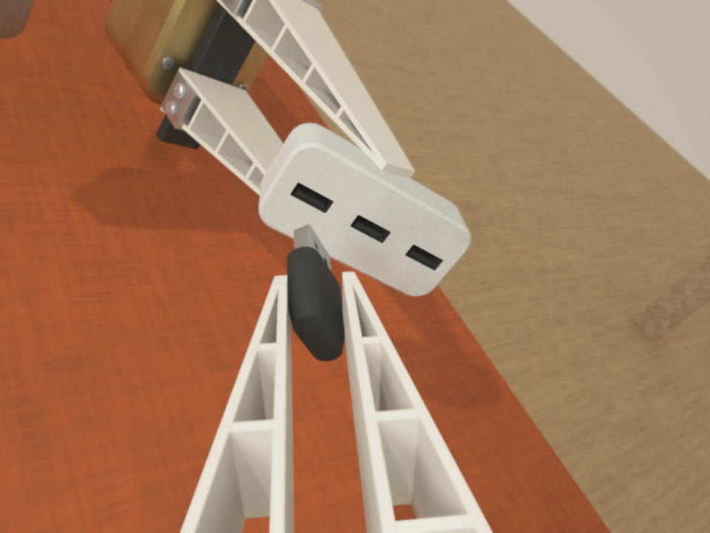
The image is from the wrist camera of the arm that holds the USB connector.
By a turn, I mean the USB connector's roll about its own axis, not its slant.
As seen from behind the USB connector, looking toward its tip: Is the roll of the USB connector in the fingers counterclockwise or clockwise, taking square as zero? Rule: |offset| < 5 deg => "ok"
Counterclockwise
